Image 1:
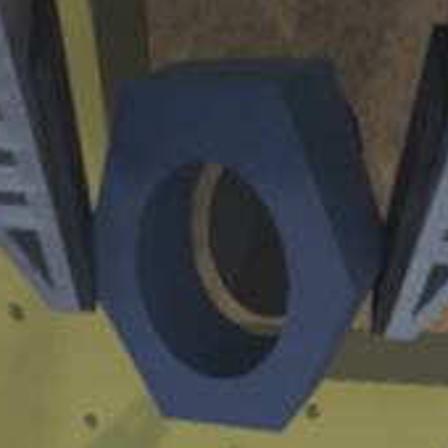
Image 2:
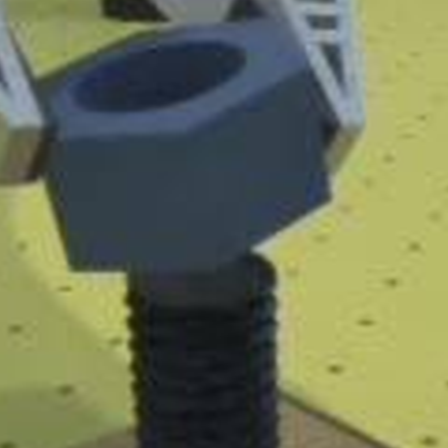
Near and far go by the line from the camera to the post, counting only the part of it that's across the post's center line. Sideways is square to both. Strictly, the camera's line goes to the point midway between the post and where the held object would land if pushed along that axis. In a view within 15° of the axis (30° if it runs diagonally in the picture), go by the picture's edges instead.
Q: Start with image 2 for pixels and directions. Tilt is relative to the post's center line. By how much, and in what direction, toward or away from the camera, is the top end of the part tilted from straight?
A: 7° toward the camera
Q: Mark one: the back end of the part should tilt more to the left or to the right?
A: right
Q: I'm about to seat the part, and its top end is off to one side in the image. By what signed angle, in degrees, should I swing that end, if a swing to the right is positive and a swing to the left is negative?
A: 10°
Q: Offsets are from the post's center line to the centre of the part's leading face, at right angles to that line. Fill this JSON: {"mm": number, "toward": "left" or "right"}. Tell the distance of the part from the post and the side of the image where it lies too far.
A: {"mm": 1.0, "toward": "left"}
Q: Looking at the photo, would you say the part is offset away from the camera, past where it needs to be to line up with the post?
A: Yes
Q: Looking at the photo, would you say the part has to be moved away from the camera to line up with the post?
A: No
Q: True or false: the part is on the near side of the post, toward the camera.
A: False
